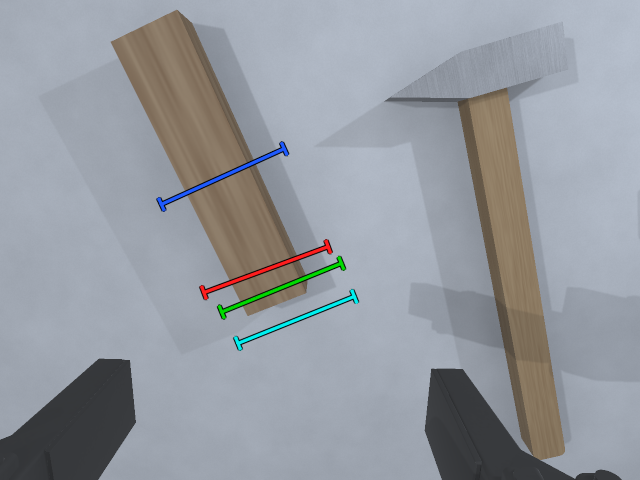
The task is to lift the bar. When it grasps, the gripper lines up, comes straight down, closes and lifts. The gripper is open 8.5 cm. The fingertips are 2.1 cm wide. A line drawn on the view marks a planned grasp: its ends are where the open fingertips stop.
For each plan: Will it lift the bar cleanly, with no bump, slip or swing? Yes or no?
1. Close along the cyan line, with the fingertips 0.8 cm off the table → No
